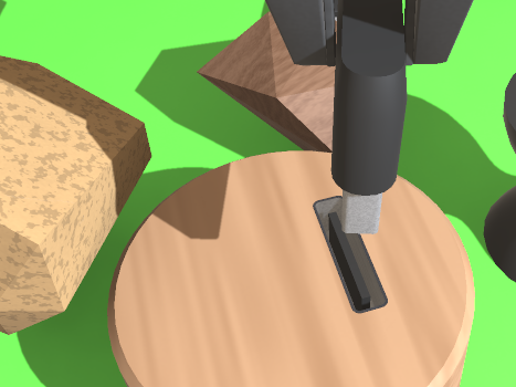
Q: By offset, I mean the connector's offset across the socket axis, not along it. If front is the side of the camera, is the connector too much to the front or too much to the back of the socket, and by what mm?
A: Too much to the front, 5.4 mm.
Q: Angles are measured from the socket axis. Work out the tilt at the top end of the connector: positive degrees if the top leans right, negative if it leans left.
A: +3°
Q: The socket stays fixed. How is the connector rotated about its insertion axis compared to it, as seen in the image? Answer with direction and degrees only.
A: clockwise 19 degrees
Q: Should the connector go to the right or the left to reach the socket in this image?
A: The left
